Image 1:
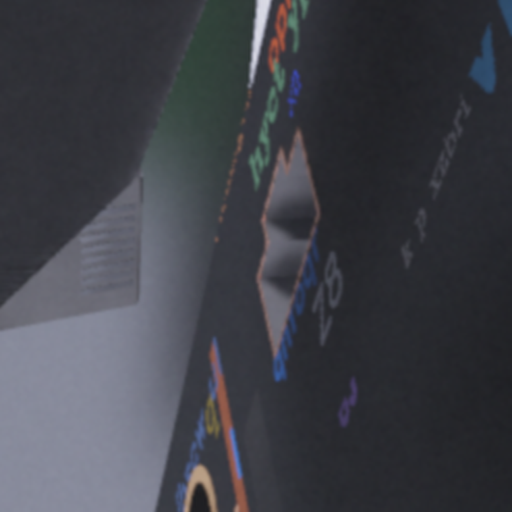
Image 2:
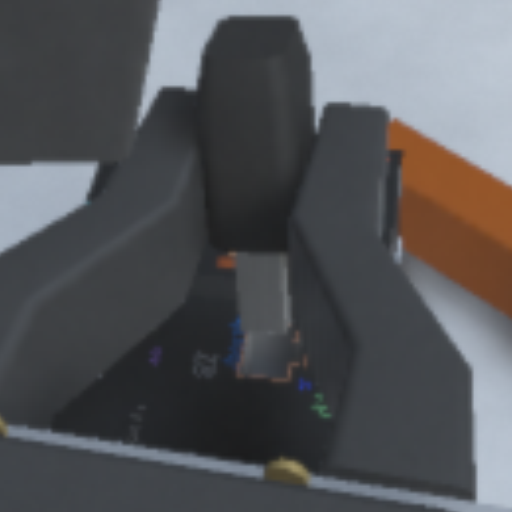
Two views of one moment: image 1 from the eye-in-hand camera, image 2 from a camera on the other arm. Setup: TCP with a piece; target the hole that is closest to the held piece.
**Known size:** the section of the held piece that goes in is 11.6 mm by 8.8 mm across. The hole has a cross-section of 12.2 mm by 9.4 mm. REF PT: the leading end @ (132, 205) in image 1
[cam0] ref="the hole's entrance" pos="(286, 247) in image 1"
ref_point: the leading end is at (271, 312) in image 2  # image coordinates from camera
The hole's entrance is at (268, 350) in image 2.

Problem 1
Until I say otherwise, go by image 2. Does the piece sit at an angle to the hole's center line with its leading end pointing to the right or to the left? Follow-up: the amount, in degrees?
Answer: 3° right
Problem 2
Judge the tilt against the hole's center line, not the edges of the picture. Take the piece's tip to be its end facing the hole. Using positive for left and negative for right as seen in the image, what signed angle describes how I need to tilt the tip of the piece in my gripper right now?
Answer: 3°
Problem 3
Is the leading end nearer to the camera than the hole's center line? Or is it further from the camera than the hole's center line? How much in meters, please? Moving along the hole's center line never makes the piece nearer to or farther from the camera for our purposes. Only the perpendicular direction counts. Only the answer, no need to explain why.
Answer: 0.0035 m nearer
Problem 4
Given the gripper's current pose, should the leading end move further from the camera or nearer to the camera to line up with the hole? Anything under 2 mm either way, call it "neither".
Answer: further
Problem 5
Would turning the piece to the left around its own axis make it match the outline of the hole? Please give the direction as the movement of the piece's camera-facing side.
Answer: no
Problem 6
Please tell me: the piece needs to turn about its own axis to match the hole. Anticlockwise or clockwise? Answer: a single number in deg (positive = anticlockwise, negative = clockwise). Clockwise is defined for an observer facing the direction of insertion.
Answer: +4
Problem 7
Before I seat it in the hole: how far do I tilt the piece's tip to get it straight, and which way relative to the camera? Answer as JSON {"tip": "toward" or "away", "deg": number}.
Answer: {"tip": "away", "deg": 7}
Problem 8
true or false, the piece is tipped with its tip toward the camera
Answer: true
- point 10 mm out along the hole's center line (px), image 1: (138, 256)
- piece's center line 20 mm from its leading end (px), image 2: (262, 195)
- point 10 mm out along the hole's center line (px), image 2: (267, 300)
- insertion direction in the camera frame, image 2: [0.11, 0.77, 0.63]
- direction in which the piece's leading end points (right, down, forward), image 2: [0.15, 0.84, 0.52]
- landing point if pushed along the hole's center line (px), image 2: (272, 365)
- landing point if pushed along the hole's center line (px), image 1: (295, 196)
